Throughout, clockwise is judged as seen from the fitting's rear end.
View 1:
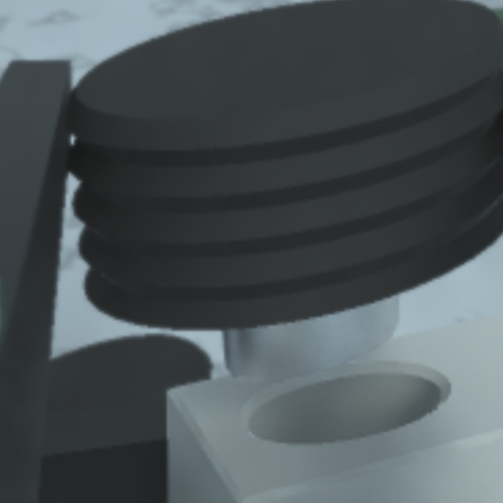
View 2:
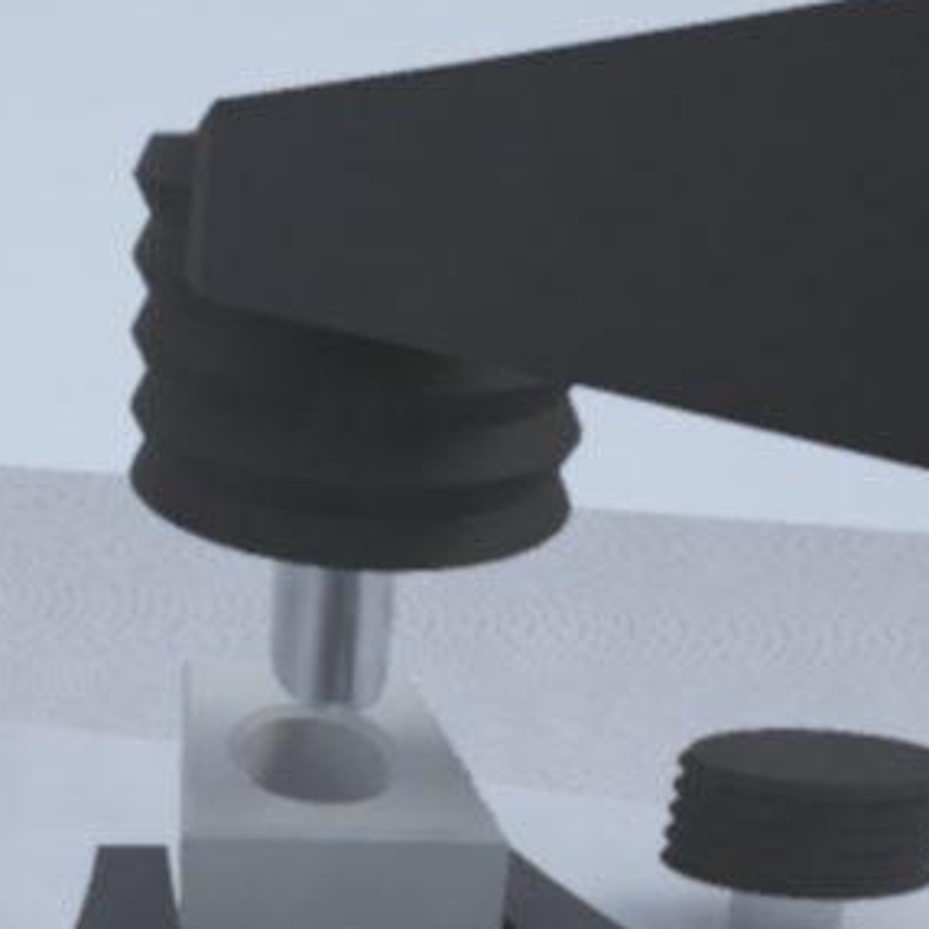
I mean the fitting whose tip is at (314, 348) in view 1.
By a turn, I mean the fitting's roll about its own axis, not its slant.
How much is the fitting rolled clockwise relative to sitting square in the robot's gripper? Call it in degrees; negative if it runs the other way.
-19

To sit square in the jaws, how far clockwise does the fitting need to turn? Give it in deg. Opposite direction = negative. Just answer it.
19
